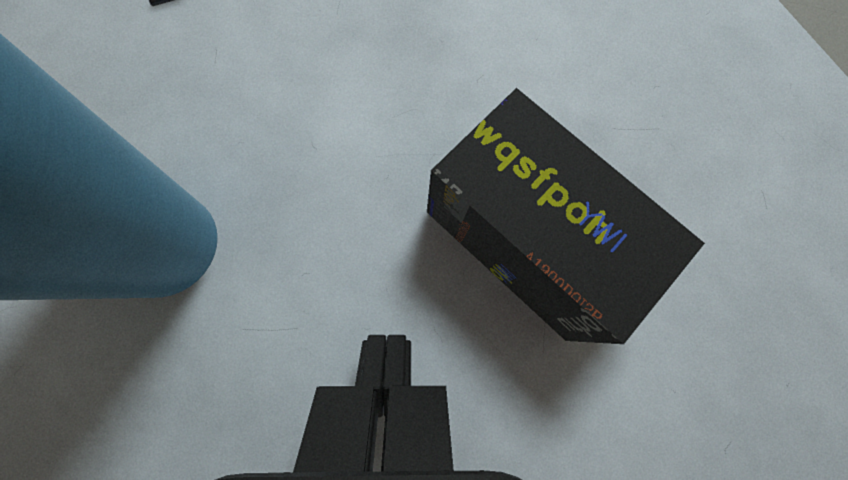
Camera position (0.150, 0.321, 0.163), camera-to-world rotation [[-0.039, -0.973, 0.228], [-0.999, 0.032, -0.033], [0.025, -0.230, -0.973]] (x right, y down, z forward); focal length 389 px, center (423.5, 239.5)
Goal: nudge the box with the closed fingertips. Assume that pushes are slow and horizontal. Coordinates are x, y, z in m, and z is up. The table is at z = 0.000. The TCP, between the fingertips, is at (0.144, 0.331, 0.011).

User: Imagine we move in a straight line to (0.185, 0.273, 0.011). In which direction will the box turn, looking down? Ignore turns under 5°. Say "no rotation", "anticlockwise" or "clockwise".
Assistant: no rotation

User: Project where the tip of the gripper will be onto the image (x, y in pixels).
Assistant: (529, 237)

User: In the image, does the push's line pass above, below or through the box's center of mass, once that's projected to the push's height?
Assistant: Through it

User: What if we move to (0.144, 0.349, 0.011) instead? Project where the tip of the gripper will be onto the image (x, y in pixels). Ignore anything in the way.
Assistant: (340, 350)

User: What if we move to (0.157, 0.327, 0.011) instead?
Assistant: (397, 312)
